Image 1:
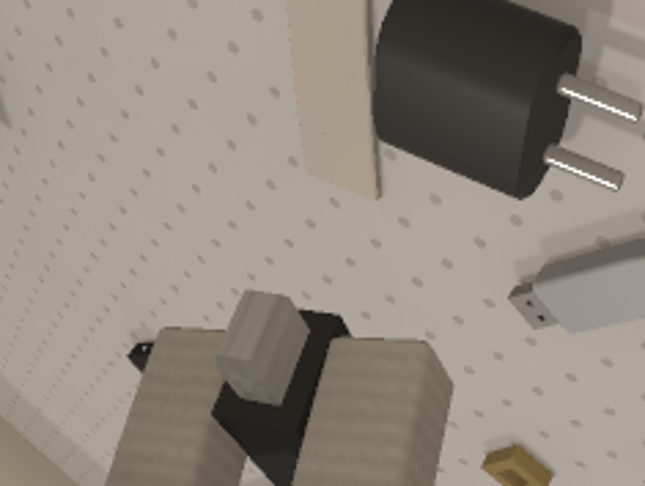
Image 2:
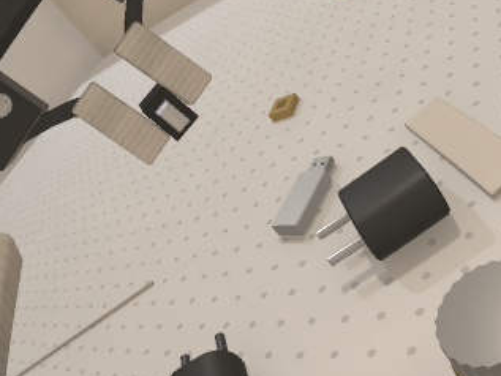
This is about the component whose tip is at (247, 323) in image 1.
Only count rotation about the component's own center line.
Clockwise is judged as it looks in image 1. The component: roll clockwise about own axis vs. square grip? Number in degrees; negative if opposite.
+4
